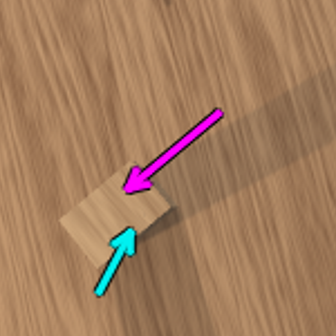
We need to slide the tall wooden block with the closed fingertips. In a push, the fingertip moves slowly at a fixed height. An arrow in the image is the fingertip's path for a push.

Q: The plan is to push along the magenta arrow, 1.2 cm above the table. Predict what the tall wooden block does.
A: It slides, and turns counterclockwise by about 25° (seen from above).
